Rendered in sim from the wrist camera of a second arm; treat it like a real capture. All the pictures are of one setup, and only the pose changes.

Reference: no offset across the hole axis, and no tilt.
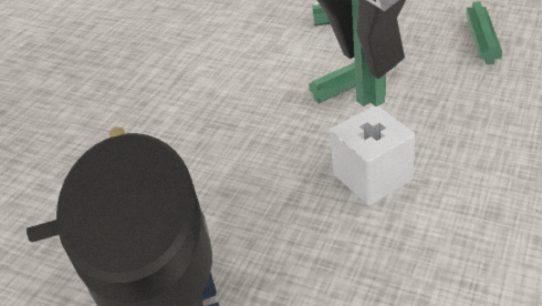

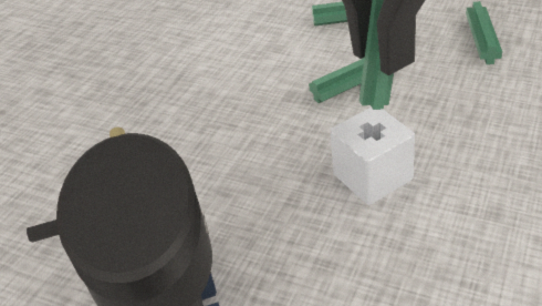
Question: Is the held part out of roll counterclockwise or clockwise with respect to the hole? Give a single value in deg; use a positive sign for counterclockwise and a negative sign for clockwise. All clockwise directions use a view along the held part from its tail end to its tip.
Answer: -23
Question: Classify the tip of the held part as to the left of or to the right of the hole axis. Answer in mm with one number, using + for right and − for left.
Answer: +1.0
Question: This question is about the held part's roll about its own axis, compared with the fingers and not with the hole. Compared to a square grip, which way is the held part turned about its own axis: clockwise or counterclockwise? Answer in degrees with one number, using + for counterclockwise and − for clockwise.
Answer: -23
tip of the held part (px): (373, 102)
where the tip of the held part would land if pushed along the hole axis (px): (374, 127)
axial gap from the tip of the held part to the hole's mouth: 12.5 mm

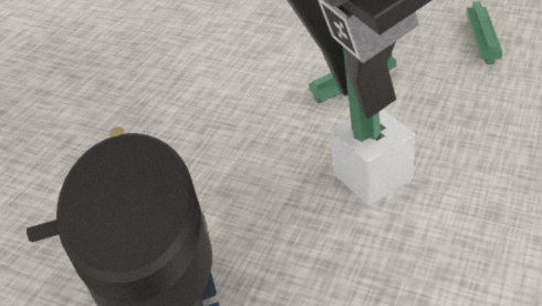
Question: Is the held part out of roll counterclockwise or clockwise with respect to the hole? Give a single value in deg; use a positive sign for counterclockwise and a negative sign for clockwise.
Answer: +16
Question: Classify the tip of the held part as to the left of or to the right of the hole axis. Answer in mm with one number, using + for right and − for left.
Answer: -2.4
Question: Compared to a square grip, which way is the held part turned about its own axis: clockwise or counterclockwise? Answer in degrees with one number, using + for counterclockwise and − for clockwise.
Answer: +22
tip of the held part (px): (366, 131)
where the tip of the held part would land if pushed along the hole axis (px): (366, 134)
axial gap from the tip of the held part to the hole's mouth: 1.4 mm

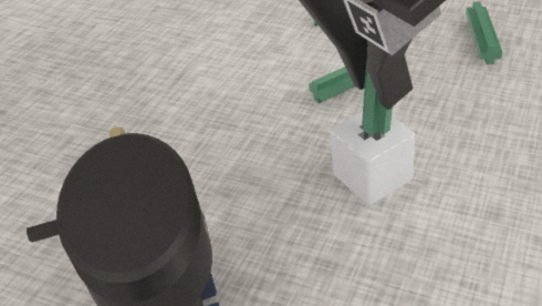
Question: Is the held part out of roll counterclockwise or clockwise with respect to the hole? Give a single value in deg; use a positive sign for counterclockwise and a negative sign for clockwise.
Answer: +14
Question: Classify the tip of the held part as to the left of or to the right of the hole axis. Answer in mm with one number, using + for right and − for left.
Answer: +1.6
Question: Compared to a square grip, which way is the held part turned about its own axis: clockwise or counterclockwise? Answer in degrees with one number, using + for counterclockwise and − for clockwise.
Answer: +14
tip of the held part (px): (375, 126)
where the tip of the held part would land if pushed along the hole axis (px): (375, 129)
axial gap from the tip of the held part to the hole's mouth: 1.3 mm

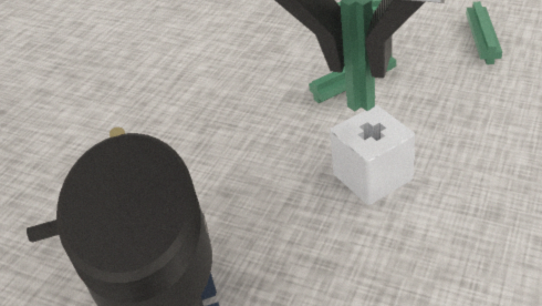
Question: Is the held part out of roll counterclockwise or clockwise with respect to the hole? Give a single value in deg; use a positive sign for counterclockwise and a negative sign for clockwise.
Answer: +5
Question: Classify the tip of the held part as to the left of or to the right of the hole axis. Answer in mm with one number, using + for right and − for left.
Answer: -3.8
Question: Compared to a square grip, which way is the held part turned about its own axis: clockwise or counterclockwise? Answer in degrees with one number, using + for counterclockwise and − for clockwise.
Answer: -31
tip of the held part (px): (361, 102)
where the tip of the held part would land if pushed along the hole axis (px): (362, 128)
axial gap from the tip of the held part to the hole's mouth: 13.1 mm

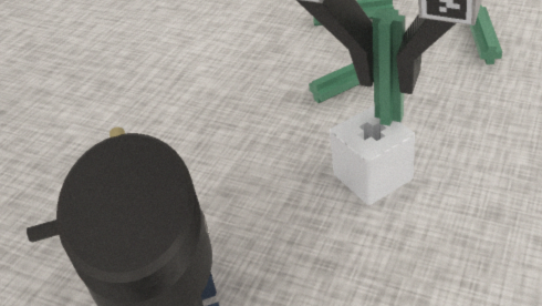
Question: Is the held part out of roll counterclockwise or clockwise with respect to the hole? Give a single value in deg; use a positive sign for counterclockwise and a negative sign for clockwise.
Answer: +33
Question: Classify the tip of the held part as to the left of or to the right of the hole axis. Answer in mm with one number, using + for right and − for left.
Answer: +6.8
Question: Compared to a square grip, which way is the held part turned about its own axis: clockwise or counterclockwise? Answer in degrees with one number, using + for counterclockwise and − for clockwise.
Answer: 0
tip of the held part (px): (389, 116)
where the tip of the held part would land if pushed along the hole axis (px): (389, 121)
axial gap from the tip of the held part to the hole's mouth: 2.7 mm

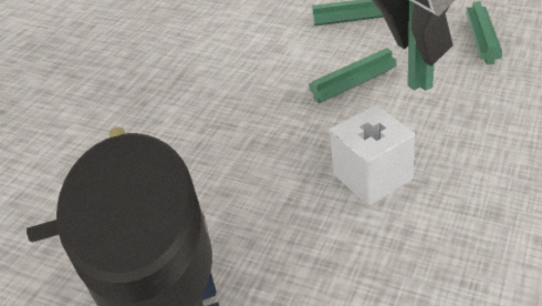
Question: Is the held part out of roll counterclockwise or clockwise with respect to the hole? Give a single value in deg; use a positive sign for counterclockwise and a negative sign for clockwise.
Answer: 0
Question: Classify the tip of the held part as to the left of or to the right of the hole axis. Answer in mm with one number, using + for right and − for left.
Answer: +19.5
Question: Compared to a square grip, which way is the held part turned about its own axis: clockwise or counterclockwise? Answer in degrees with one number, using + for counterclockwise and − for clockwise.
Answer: 0
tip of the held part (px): (420, 83)
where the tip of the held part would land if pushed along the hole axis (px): (420, 88)
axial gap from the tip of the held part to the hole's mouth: 2.9 mm

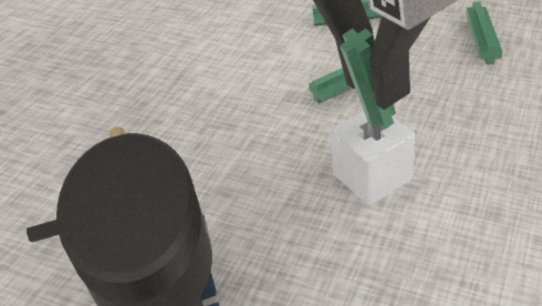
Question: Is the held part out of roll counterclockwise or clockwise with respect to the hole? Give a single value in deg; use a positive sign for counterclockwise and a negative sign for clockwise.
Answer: -7
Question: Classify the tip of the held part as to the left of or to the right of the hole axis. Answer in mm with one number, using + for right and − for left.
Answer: +4.0
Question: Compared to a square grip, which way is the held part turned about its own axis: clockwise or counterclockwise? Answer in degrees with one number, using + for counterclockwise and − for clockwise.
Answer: -9
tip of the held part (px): (382, 117)
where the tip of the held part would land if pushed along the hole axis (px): (382, 126)
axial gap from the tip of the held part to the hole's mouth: 4.4 mm
